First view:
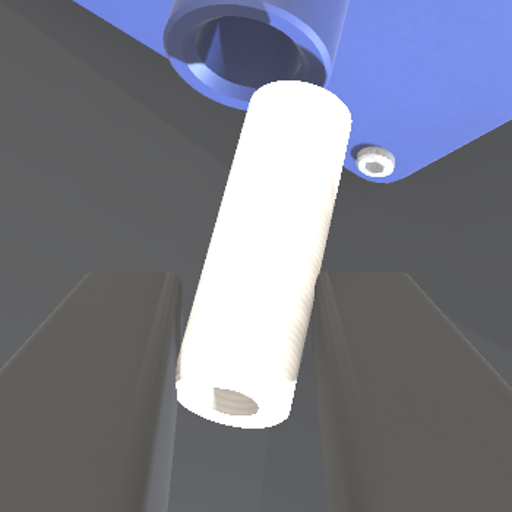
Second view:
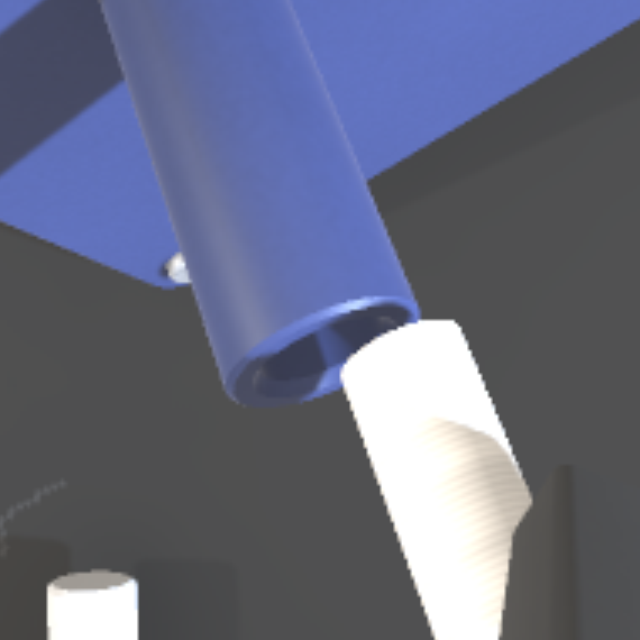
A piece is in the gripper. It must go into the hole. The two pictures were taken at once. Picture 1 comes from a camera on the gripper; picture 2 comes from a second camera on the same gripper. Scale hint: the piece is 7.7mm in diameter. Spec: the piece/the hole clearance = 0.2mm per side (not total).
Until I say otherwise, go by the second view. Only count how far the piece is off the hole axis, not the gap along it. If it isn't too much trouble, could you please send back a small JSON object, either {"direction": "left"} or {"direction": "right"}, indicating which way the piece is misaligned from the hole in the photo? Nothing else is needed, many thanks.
{"direction": "right"}

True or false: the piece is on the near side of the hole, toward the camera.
True

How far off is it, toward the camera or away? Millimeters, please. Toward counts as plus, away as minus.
+2.8 mm
